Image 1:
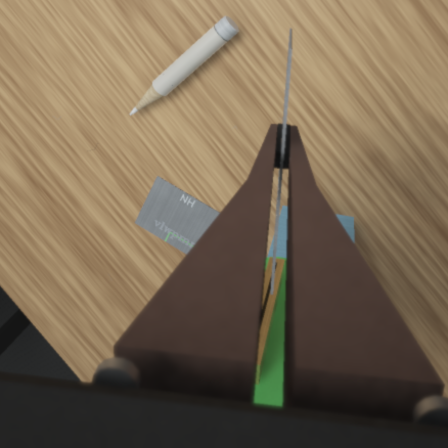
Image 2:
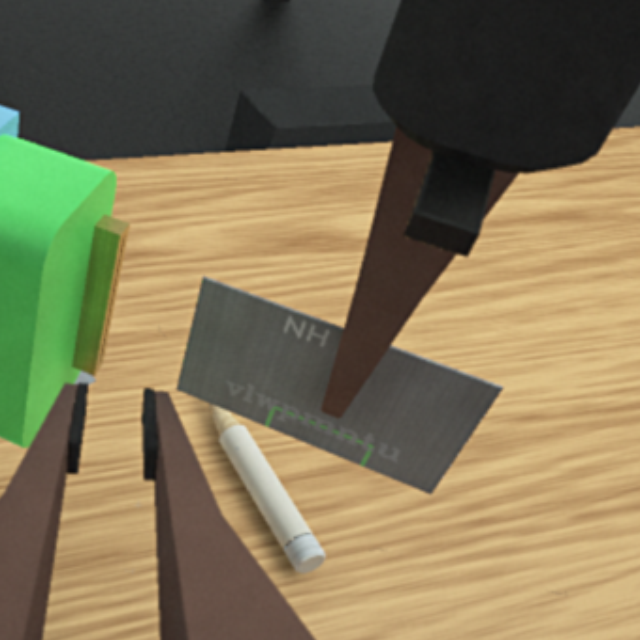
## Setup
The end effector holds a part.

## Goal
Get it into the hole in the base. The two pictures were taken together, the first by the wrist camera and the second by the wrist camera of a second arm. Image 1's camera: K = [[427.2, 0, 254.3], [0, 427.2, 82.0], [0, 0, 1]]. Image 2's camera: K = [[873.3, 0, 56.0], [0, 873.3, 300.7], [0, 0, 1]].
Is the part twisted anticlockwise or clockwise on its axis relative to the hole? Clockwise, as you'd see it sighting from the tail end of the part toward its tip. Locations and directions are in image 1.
Anticlockwise

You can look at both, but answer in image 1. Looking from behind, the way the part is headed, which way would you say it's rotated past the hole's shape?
Counterclockwise.
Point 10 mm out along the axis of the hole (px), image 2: (139, 315)
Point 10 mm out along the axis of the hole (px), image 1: (267, 282)
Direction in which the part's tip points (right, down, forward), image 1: [-0.06, 0.97, 0.24]
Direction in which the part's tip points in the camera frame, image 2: [-0.89, -0.36, 0.28]
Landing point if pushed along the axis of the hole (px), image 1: (270, 304)
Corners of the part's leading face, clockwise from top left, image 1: (275, 213), (277, 213), (273, 292), (270, 291)
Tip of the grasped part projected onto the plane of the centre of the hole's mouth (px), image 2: (109, 305)
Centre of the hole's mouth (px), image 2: (111, 304)
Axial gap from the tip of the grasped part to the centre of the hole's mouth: 27.9 mm

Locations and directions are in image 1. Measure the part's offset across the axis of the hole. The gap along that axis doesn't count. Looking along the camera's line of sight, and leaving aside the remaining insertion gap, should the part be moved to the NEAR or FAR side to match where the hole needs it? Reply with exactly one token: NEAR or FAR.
FAR

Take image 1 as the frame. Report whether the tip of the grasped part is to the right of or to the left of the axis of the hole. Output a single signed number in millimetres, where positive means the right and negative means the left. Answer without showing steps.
2.0
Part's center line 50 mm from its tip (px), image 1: (283, 131)
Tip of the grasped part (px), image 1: (274, 247)
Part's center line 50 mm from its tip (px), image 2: (343, 397)
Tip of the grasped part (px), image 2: (188, 336)
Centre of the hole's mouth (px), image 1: (265, 302)
